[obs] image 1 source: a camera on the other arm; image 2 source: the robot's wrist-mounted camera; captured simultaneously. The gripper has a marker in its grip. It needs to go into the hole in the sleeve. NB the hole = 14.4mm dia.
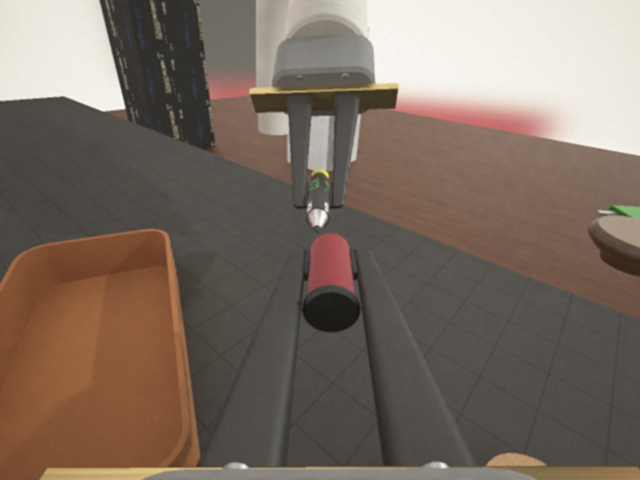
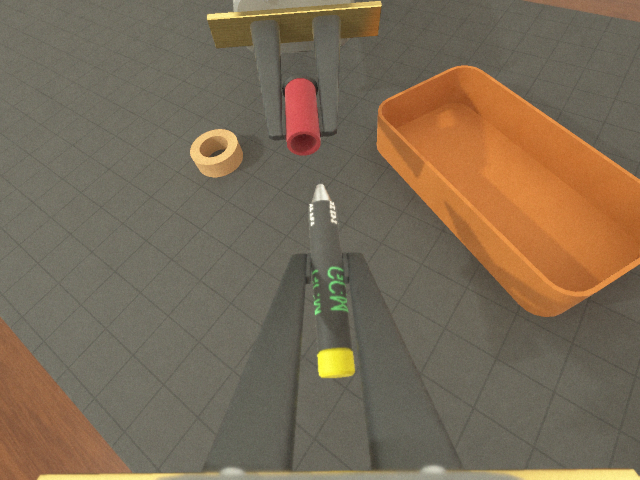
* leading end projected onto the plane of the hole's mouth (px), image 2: [316, 145]
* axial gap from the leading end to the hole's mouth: 23.4 mm
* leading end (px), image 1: [317, 231]
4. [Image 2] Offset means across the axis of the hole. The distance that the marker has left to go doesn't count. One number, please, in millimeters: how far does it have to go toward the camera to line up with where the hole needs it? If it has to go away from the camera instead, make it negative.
+1.7 mm
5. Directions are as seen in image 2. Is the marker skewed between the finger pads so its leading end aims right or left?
left
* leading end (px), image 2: [319, 179]
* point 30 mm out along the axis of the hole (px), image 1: [329, 223]
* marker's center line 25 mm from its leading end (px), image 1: [317, 213]
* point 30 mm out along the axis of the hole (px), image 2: [306, 189]
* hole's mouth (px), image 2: [303, 144]
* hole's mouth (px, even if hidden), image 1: [329, 250]
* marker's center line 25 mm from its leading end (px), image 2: [323, 221]
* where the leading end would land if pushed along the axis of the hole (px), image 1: [315, 253]
